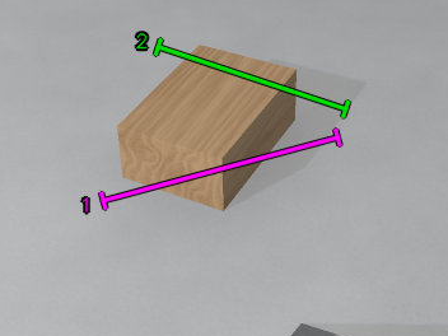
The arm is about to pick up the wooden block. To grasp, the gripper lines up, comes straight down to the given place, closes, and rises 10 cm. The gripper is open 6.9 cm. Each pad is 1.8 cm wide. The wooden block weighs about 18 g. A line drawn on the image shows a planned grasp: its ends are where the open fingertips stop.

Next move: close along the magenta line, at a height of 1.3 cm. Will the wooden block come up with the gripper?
No
